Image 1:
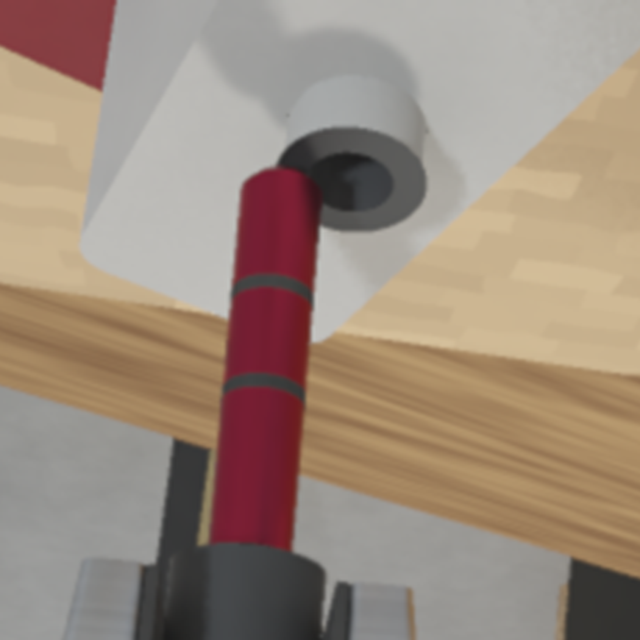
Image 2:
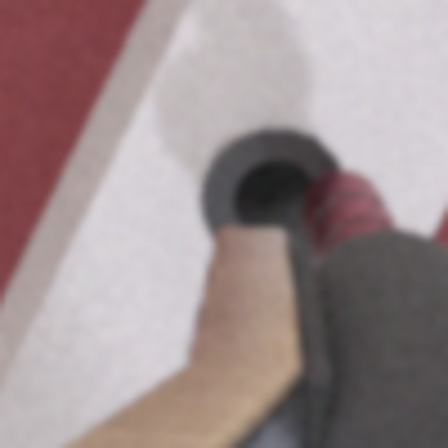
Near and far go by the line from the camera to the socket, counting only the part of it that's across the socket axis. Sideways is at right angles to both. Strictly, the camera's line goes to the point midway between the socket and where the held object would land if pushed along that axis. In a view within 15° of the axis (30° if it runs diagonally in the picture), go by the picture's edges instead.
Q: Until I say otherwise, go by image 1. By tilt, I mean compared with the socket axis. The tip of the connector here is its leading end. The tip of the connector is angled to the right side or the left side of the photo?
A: It is angled to the left side.

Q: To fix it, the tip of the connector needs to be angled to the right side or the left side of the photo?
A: It needs to be angled to the right side.

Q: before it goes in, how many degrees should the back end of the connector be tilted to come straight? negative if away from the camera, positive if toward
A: +3°

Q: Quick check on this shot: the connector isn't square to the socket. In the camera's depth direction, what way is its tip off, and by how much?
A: Toward the camera, 3°

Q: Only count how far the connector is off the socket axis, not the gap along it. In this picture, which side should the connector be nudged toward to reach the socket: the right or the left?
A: It should be nudged toward the right.
